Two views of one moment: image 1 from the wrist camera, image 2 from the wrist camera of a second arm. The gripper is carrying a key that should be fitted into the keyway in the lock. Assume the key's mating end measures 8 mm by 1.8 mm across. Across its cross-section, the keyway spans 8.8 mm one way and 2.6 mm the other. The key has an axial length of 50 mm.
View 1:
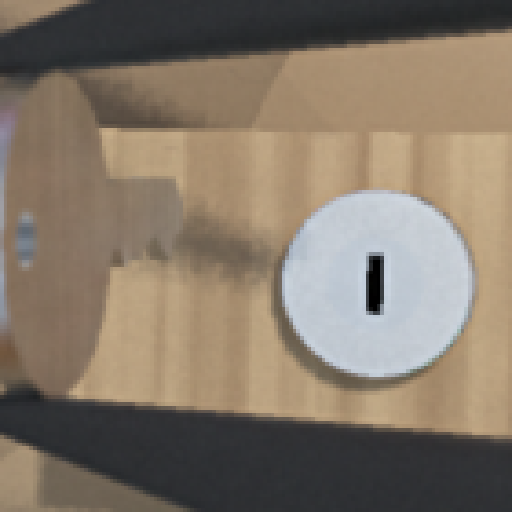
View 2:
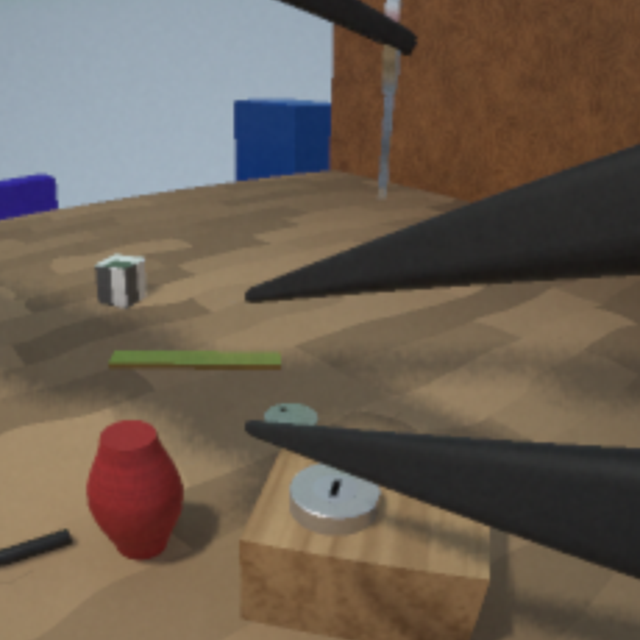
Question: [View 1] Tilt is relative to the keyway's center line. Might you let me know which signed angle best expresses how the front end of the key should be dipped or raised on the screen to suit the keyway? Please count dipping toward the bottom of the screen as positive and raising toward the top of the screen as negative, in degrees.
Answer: +2.7°
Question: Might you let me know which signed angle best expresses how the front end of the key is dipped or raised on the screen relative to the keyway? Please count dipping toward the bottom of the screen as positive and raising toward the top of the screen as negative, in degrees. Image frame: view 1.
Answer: -2.7°
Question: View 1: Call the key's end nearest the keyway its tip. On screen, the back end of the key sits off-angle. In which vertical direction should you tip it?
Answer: Up
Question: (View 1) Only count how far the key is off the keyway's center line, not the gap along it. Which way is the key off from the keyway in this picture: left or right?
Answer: left
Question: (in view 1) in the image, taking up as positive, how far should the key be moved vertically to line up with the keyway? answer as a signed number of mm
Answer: -9.0 mm
